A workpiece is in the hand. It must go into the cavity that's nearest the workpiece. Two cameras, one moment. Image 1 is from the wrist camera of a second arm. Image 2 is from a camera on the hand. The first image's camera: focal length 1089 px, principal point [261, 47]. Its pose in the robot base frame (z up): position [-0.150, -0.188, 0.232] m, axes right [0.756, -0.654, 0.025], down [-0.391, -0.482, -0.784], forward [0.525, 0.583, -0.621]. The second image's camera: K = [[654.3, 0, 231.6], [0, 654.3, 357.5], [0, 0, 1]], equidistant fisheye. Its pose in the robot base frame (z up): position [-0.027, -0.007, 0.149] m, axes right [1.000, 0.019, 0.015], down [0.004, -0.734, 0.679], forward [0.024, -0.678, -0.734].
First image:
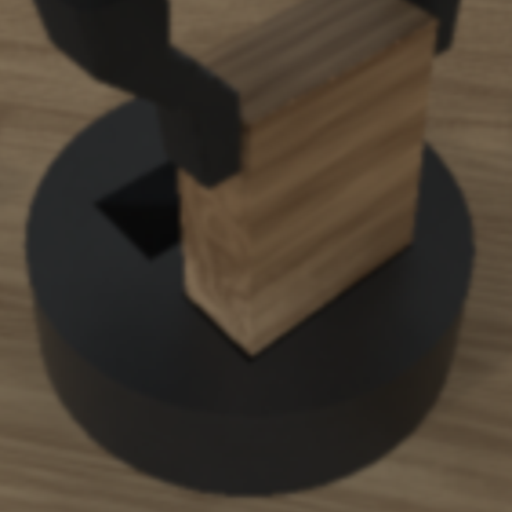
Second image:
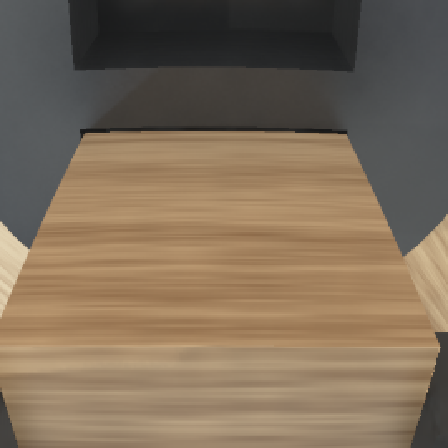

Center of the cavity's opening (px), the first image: [300, 269]
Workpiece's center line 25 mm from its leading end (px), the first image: [304, 189]
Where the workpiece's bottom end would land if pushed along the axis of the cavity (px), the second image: [215, 182]

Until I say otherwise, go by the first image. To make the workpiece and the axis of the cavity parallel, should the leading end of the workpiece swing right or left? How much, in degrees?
2° left
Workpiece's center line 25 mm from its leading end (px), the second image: [214, 246]
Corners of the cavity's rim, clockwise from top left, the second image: [79, 129], [347, 130], [334, 235], [91, 234]
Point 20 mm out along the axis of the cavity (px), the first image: [304, 210]

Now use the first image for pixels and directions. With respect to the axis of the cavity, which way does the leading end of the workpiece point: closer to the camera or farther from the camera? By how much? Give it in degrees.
2° closer

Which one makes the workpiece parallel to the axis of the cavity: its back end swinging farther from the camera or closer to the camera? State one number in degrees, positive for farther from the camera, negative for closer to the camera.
-2
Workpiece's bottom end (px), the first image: [301, 266]
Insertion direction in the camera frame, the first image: [-0.03, 0.78, 0.62]
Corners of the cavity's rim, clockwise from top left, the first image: [181, 293], [343, 189], [413, 245], [249, 363]
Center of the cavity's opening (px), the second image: [213, 182]
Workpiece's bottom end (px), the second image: [215, 184]
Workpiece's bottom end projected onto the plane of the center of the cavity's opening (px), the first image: [301, 268]

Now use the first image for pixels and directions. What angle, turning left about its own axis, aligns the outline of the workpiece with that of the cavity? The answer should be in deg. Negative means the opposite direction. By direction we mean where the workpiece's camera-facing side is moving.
0

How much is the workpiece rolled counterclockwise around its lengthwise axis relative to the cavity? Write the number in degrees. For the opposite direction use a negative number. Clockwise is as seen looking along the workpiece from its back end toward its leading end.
0

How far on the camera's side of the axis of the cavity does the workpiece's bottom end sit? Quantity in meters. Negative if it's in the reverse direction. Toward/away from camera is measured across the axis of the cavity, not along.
-0.0002
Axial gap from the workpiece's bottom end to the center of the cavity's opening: 0.0007 m
